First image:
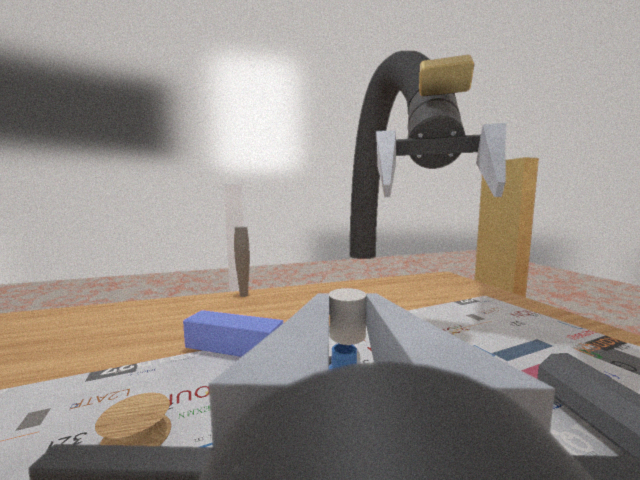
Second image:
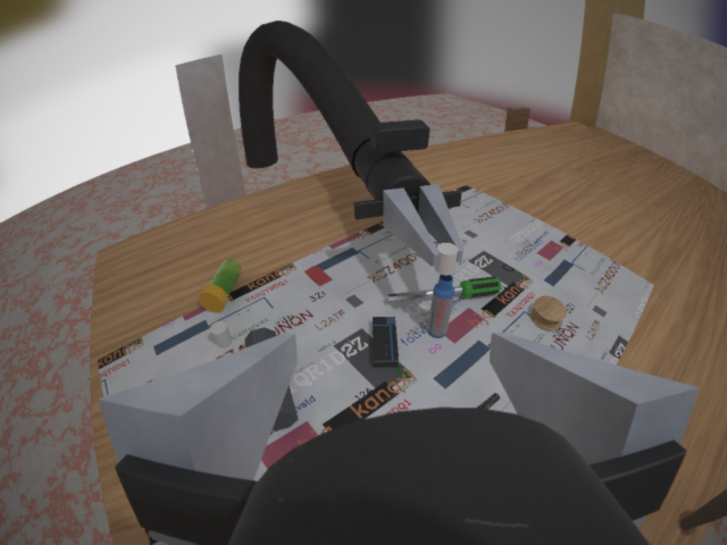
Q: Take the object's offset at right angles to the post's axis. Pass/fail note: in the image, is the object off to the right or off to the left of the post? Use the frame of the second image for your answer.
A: Off to the left
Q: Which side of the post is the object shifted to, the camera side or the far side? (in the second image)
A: The far side, 1.8 mm.
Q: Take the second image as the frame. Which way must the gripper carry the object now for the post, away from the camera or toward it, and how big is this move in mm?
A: Toward the camera, 1.8 mm.
